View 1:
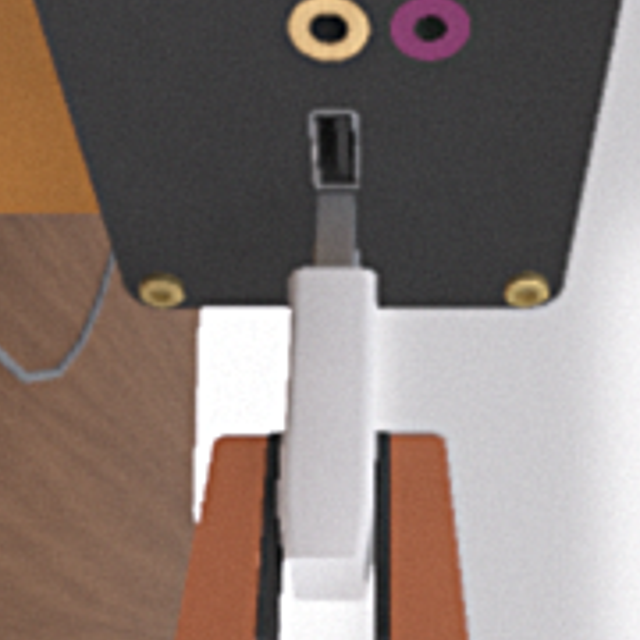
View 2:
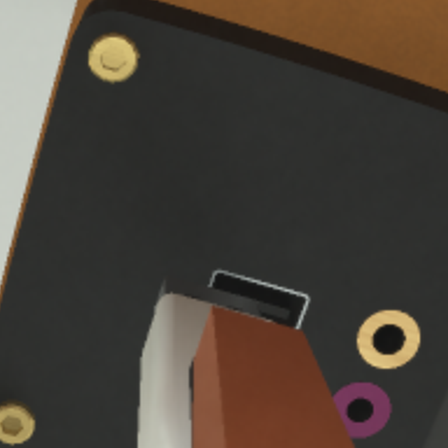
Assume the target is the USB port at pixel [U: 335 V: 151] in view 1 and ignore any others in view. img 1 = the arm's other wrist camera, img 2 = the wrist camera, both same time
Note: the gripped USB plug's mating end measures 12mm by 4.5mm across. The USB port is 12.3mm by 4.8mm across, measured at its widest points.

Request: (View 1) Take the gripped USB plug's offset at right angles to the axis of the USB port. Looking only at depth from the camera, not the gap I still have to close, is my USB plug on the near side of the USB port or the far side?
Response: It's on the far side.
